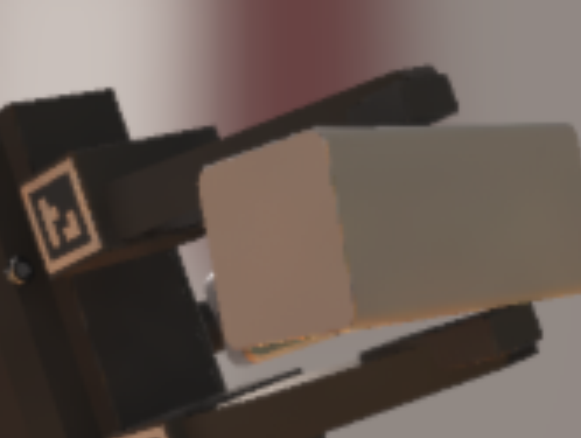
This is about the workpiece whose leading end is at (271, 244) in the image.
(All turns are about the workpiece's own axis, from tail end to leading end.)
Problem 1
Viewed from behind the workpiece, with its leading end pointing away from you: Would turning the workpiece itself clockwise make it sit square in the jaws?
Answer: Yes
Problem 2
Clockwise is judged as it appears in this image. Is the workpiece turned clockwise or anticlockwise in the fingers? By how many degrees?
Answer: Clockwise, 6.0 degrees
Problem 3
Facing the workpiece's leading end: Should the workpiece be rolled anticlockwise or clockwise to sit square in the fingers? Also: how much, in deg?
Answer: Anticlockwise, 6.0 degrees
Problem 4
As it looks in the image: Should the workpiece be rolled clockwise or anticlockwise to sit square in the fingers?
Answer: Anticlockwise
